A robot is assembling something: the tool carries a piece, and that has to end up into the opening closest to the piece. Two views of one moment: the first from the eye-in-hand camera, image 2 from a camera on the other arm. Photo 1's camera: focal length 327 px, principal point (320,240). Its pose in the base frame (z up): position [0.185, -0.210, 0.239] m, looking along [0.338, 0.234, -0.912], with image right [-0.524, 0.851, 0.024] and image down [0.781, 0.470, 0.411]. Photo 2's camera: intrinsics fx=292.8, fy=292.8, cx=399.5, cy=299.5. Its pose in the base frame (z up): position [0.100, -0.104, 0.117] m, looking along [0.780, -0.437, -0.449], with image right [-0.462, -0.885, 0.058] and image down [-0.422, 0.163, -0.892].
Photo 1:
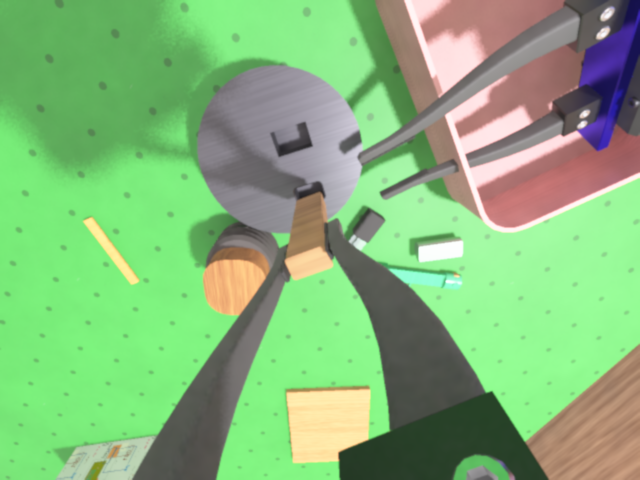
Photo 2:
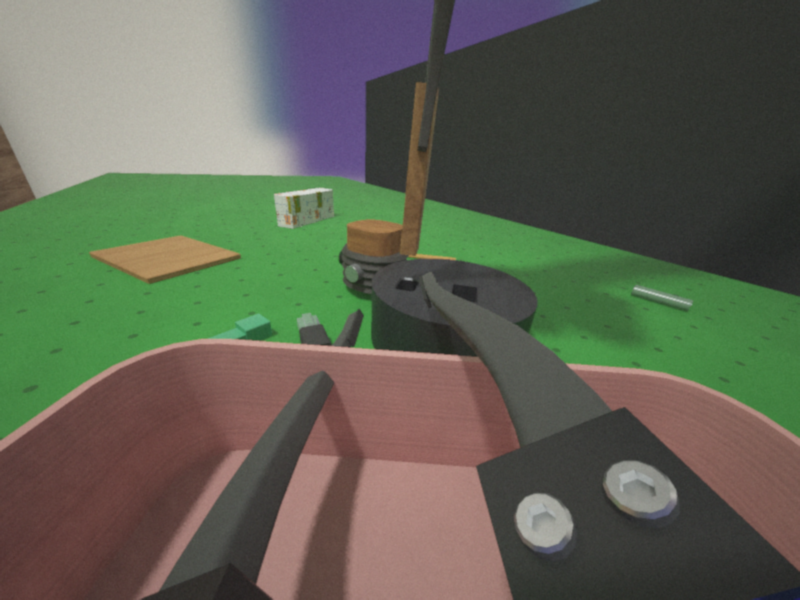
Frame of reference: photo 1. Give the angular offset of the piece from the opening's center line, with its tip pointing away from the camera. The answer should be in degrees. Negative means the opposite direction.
2

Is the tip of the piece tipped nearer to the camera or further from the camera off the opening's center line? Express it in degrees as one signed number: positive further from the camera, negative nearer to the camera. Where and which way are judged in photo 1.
2

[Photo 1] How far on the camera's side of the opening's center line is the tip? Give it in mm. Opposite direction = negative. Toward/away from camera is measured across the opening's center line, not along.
0

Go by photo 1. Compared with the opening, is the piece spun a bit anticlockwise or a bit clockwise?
anticlockwise

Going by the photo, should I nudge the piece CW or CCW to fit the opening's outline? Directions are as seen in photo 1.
Nudge it 4° CW.

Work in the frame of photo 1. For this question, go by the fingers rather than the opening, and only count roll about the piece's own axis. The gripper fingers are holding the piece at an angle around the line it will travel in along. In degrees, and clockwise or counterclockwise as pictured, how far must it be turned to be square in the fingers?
8 degrees, counterclockwise

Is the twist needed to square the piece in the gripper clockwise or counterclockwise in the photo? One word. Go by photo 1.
counterclockwise
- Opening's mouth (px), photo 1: (309,193)
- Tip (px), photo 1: (310,203)
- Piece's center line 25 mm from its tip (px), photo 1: (310,218)
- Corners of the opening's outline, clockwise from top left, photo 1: (293,189), (320,181), (325,198), (299,205)
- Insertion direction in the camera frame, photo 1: [-0.02, -0.41, 0.91]
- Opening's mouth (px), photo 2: (407,284)
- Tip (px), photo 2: (409,250)
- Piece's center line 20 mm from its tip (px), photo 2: (413,213)
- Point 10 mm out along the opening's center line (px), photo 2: (408,267)
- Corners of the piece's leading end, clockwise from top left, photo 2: (403,246), (418,248), (415,256), (399,253)
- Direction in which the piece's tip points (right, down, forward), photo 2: [-0.09, 0.88, 0.46]
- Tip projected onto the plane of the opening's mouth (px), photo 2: (407,284)
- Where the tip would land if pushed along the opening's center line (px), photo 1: (310,193)
